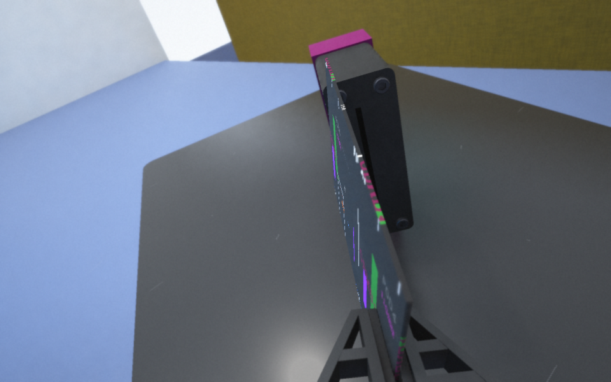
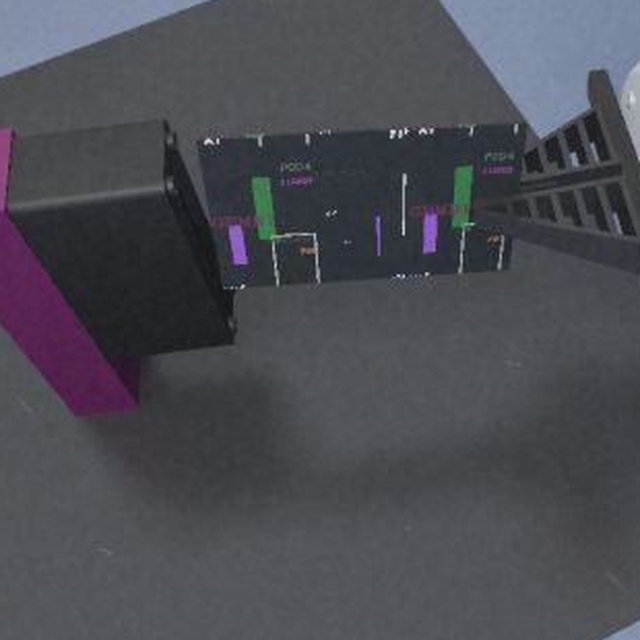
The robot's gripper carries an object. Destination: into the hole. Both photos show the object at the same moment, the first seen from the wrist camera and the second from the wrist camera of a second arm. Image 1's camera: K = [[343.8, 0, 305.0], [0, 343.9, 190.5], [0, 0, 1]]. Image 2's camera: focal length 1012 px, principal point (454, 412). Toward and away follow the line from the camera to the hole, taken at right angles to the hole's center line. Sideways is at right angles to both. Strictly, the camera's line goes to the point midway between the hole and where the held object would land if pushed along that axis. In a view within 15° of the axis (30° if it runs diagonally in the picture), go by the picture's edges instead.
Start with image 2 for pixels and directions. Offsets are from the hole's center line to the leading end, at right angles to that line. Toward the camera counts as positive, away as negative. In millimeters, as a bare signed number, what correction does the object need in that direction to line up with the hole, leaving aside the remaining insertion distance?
-27.5
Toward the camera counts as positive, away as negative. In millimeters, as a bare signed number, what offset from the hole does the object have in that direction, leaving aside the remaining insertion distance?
27.5
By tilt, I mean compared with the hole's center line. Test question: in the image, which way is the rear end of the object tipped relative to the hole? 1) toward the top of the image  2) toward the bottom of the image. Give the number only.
2
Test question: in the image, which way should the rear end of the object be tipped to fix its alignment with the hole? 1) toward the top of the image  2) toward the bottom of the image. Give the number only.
1
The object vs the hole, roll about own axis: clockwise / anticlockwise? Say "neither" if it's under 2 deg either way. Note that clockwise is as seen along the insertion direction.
Clockwise
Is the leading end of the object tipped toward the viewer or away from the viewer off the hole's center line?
Toward
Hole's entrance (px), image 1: (369, 167)
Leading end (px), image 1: (331, 130)
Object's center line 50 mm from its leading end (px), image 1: (357, 232)
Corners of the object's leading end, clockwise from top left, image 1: (324, 62), (327, 61), (335, 183), (333, 183)
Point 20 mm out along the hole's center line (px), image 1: (380, 194)
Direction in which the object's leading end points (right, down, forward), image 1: [-0.08, -0.66, 0.75]
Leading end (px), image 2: (210, 219)
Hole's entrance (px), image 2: (202, 245)
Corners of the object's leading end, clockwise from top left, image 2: (196, 142), (222, 283), (222, 286), (196, 144)
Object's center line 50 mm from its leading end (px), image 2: (391, 208)
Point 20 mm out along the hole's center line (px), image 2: (268, 236)
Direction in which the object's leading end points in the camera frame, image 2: [-0.99, 0.08, -0.13]
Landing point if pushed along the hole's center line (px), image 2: (178, 223)
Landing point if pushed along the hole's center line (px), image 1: (328, 121)
